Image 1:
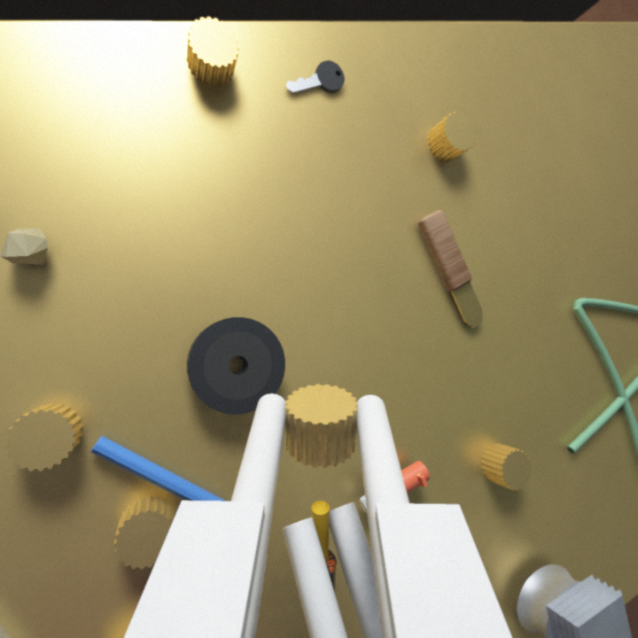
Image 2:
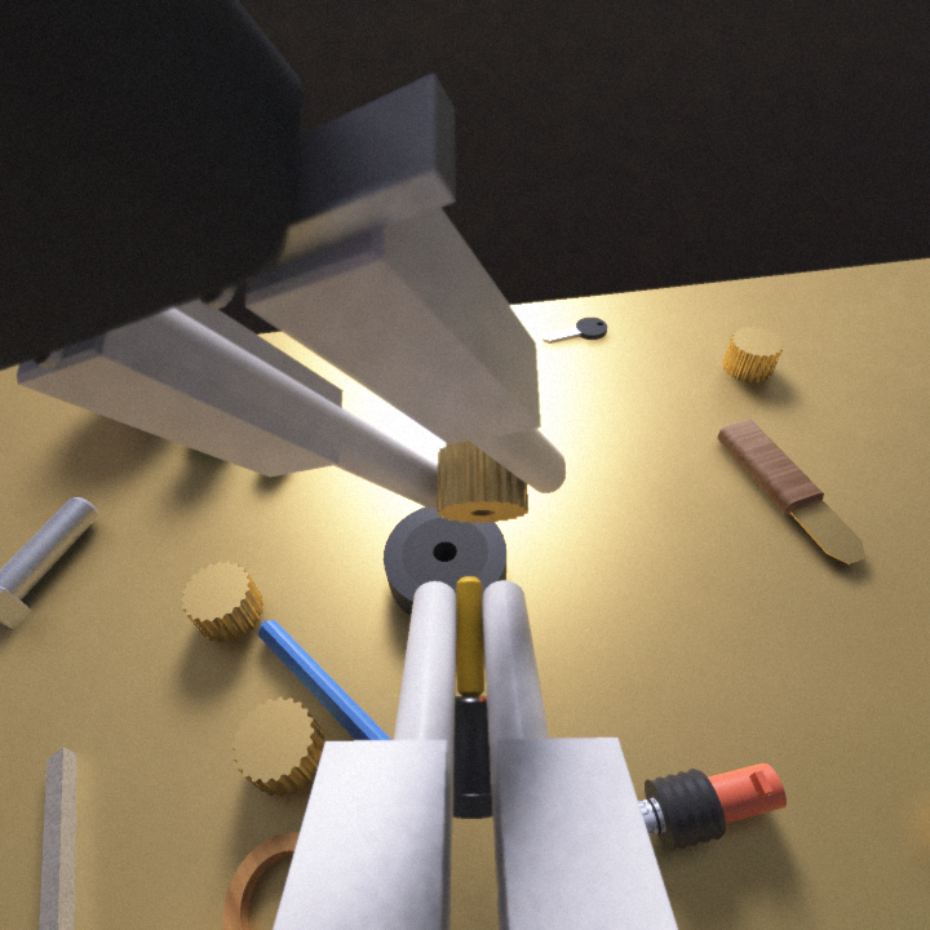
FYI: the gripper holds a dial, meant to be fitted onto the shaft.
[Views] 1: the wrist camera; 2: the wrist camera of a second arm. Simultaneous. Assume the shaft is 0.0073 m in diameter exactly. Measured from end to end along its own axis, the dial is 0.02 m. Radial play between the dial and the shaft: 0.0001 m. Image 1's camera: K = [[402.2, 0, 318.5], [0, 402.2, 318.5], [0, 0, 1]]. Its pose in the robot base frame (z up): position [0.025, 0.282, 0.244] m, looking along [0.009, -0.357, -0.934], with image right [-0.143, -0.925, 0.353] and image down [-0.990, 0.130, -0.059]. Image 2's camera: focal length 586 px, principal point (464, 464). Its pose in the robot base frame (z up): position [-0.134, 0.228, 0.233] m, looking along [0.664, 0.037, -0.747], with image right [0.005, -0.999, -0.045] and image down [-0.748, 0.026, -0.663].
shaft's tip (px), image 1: (320, 504)
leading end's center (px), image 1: (321, 443)
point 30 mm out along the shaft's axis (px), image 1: (321, 443)
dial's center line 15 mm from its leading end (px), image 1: (321, 412)
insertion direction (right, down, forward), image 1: [-0.01, 0.93, 0.36]
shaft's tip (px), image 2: (469, 577)
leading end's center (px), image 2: (482, 512)
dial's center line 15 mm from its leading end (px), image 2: (481, 467)
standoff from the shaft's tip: 21 mm
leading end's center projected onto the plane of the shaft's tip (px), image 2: (484, 581)
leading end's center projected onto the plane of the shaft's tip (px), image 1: (320, 484)
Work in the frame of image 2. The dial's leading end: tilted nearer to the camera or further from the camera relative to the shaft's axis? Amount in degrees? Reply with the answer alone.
0.0°
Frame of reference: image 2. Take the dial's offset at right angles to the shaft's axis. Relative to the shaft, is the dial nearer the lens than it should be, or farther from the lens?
Farther
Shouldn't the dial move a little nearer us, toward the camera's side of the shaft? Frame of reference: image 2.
Yes
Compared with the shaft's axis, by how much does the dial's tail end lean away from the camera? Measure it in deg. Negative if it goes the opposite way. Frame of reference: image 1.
0.0
